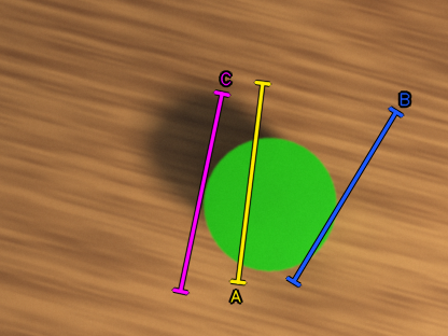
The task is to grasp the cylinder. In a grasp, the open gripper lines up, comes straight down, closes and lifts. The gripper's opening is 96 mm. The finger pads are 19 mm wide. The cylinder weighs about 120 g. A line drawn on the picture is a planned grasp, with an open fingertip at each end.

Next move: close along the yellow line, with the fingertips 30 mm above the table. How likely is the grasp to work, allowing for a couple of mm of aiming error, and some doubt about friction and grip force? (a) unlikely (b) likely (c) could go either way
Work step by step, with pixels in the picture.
Open fingertips: (238, 282) and (262, 83)
Way in: clear.
The fingers overlap it by 18 mm from their tips.
Width at the pads: 58 mm
Once gripped, the pads press on it about 5° from head-on.
Weight: about 120 g
Center of mass: (271, 203), 11 mm horizontally from the middle of where it's gripped
The pads can hold that.
Answer: b
